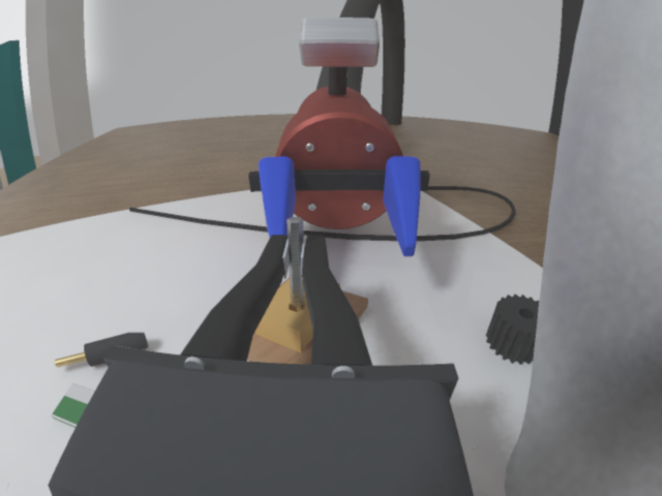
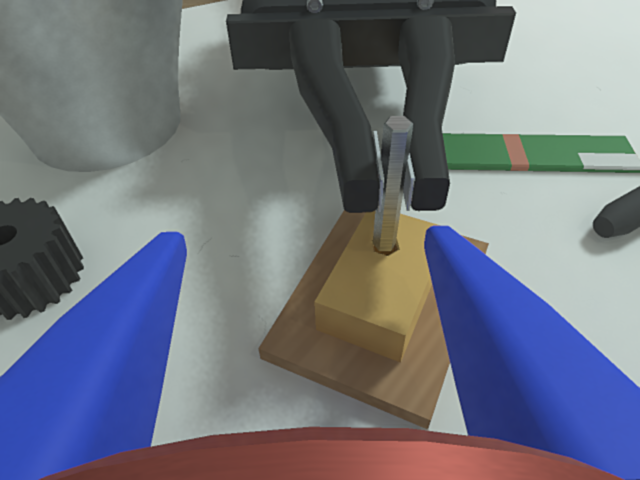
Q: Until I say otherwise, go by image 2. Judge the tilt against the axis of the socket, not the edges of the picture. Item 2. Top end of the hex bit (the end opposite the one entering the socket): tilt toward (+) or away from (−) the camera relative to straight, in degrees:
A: 2°
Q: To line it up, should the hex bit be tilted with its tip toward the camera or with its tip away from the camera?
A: Tilt it 2° with its tip toward the camera.
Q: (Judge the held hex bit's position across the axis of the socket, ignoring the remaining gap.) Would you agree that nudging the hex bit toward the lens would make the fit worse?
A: Yes
